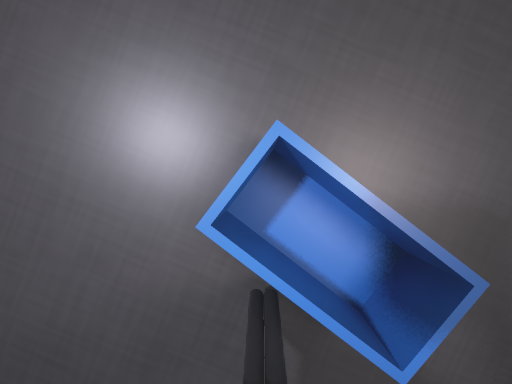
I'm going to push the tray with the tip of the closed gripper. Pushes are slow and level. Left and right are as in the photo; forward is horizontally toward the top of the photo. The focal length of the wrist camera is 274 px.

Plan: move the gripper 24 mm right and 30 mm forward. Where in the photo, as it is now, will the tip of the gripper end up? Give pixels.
(313, 247)

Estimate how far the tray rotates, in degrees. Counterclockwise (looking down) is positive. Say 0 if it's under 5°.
0
